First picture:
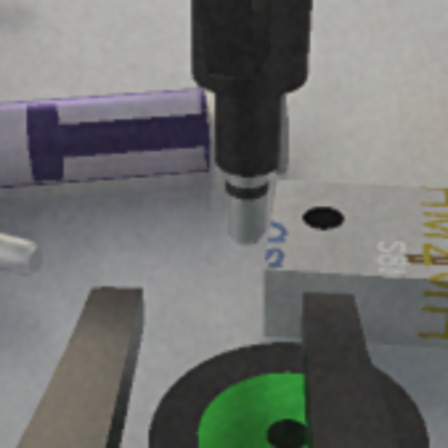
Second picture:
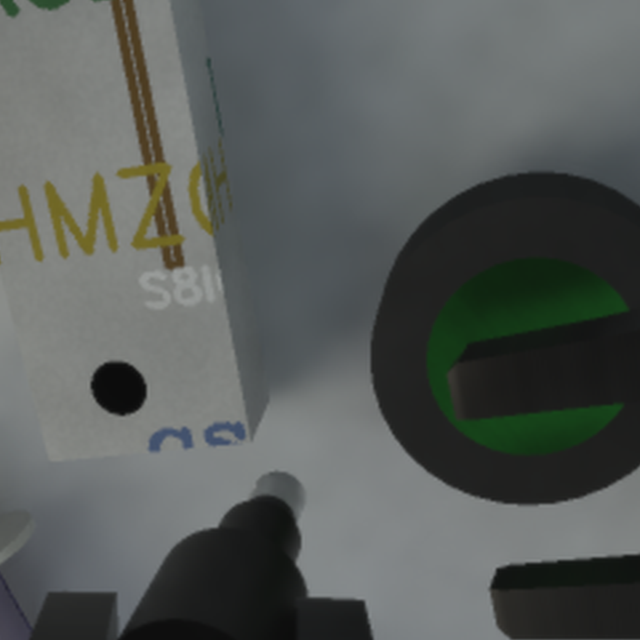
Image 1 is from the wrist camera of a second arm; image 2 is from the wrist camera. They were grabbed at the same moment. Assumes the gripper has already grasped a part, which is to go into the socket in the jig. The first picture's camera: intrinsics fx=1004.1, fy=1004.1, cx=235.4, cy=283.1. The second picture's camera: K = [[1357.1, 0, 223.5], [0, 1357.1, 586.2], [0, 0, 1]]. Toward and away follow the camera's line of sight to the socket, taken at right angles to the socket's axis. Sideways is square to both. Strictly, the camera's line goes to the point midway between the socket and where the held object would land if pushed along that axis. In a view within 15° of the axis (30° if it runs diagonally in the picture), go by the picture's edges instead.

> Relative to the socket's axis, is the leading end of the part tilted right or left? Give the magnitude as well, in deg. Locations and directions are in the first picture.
left, 1 degree
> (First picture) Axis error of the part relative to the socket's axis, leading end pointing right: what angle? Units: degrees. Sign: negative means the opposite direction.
-1
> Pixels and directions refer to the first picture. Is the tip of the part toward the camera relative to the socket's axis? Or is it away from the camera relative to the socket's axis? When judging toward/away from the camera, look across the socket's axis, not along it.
toward
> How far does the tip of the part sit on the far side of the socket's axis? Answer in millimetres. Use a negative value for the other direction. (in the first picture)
-21.1
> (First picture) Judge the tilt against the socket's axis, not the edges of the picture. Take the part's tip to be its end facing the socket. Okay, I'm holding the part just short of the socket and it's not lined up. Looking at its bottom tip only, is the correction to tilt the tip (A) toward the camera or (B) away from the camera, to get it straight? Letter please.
B
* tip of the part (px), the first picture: (245, 237)
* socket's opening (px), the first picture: (323, 218)
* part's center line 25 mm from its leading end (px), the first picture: (249, 94)
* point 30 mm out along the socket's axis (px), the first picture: (331, 67)
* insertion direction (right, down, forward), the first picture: [0.01, 0.79, 0.62]
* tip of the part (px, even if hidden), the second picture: (282, 489)
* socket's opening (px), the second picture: (118, 388)
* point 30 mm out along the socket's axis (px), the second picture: (51, 484)
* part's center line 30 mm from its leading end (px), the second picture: (229, 604)
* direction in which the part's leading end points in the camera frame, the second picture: [0.23, -0.47, 0.85]
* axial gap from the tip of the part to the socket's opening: 10.3 mm
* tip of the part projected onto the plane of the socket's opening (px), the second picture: (294, 456)
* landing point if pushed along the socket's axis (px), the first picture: (245, 287)
